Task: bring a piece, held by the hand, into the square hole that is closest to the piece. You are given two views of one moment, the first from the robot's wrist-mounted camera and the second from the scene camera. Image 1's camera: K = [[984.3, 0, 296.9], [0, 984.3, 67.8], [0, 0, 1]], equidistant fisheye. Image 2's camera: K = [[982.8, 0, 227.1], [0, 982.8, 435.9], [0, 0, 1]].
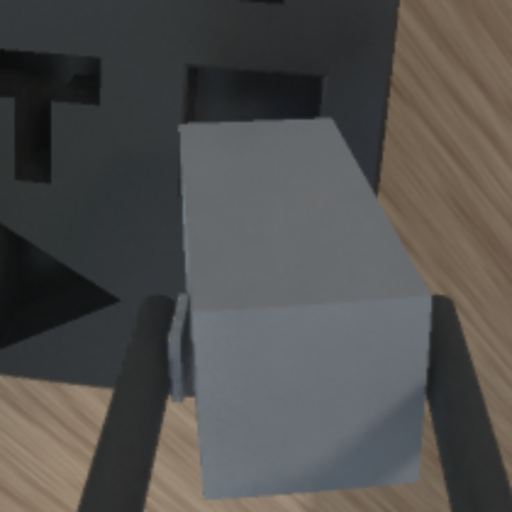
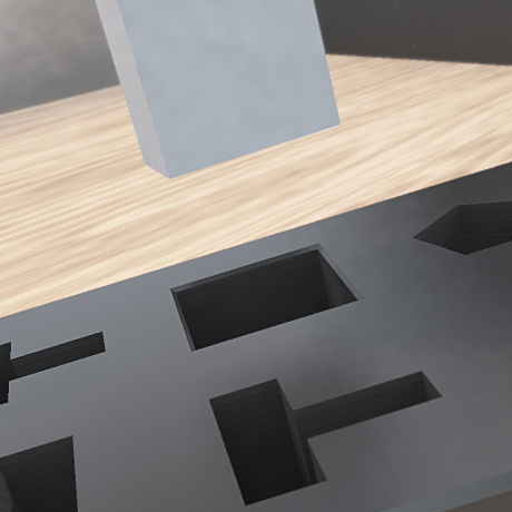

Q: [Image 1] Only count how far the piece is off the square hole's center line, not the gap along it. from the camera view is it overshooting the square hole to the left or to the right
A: to the right

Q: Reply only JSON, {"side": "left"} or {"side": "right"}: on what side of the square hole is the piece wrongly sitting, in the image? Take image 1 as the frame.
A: {"side": "right"}

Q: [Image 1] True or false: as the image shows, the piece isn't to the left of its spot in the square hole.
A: True

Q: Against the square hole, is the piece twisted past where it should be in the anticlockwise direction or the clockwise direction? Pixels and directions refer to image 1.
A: anticlockwise

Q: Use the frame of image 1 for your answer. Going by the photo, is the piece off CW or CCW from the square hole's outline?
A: It's off 5° CCW.

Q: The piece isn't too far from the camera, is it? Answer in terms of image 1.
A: Yes, it is.

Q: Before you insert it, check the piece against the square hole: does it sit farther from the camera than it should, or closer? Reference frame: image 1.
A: Farther

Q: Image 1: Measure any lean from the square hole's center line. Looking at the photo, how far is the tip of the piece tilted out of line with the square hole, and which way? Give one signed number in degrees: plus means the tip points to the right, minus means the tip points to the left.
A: -8°
